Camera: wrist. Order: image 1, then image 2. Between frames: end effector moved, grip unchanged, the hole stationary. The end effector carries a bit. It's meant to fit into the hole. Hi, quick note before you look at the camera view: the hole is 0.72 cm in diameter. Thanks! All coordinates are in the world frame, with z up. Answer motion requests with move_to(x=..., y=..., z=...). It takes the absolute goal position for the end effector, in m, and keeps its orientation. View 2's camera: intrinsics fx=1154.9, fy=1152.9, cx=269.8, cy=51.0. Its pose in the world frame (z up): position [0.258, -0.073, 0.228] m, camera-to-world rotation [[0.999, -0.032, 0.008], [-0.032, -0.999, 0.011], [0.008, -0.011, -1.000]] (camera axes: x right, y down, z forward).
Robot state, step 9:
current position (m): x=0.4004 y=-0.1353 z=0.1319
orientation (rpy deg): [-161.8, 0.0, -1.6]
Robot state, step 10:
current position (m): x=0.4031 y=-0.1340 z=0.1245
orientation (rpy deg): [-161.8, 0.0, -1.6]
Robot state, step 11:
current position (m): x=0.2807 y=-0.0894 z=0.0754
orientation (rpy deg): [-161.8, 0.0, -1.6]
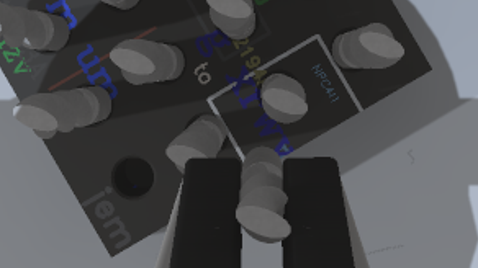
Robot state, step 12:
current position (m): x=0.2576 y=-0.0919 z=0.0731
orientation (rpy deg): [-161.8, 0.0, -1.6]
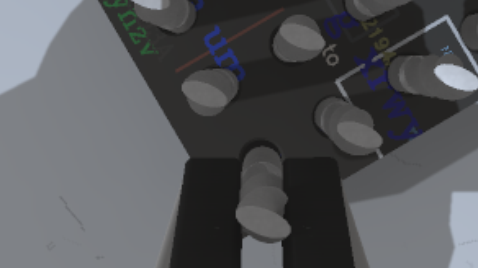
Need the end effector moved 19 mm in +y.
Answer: move_to(x=0.2576, y=-0.0729, z=0.0731)
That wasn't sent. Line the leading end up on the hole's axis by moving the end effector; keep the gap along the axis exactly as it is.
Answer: move_to(x=0.2575, y=-0.0918, z=0.0731)
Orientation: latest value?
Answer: [-161.8, 0.0, -1.6]
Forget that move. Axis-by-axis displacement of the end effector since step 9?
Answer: x=-0.1428 y=0.0434 z=-0.0588
